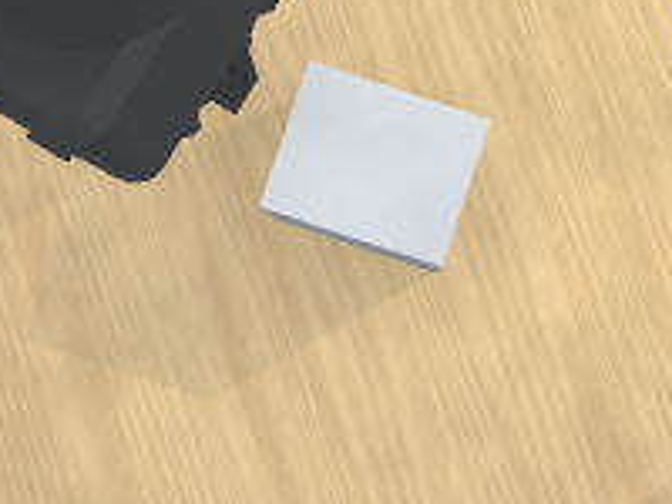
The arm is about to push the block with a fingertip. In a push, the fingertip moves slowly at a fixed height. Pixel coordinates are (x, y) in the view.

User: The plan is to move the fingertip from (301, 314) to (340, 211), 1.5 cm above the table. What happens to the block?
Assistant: It slides, and turns clockwise by about 15° (seen from above).
